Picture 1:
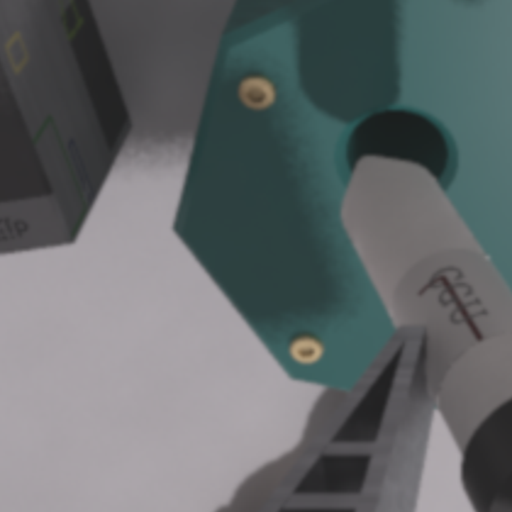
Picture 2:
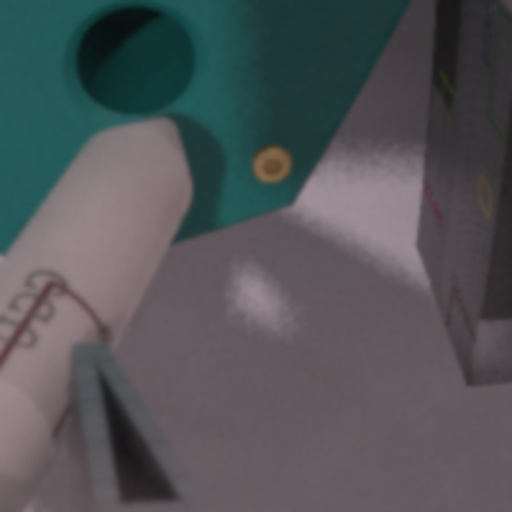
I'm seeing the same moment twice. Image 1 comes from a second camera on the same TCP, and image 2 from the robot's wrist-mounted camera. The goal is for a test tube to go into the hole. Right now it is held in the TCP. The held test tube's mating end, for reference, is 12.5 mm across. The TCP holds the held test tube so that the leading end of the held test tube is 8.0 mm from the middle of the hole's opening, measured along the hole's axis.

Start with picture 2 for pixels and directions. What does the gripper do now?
Tilt the test tube's tail end 19° to the right, pivoting on its leading end. Shift the test tube 2.6 mm to the left and 4.1 mm toward the viewer. Then slide it straight in.
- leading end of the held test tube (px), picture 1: (367, 166)
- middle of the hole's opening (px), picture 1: (396, 159)
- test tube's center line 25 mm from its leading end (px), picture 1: (424, 261)
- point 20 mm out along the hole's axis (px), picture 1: (389, 238)
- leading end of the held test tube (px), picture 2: (163, 130)
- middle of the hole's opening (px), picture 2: (136, 67)
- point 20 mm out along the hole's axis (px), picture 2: (141, 155)
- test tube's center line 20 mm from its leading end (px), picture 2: (105, 226)
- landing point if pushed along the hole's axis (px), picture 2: (160, 97)
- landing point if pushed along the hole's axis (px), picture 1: (371, 137)
